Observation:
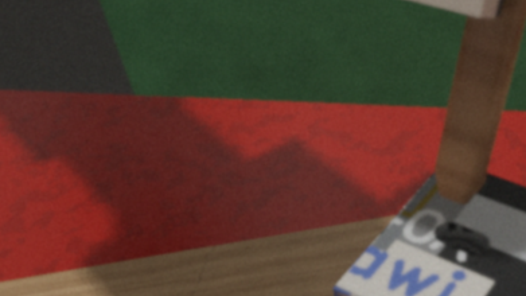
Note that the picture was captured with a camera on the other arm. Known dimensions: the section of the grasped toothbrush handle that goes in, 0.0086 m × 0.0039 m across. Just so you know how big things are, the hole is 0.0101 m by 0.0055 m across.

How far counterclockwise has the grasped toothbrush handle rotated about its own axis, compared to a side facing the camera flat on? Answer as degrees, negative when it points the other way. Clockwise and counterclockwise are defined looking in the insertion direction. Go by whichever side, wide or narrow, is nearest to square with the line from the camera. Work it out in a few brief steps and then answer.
Across its leading end, its midline runs from (440, 192) to (467, 203)
Square to the camera, that would run from (438, 194) to (469, 201)
So it's rolled about 22° clockwise
=> -22
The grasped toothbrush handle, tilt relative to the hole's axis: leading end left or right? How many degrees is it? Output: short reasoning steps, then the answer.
Leading end at (453, 197)
20 mm back along its center line: (482, 76)
If it were straight, that would be at (455, 93)
The difference has a component of 26.4 px right
At about 6.98 px/mm, that's 26.4 / 6.98 = 3.8 mm
Its top leans asin(3.8 / 20) = 11° that way, so its leading end points left
=> 11 deg left
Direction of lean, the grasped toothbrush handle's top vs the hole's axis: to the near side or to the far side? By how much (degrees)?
18 deg to the far side
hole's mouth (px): (461, 238)
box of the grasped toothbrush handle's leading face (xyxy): [439, 191, 468, 204]
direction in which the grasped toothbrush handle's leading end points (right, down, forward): [-0.18, 0.84, 0.51]
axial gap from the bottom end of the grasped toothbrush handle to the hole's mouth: 9.4 mm
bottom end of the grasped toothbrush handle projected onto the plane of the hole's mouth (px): (453, 238)
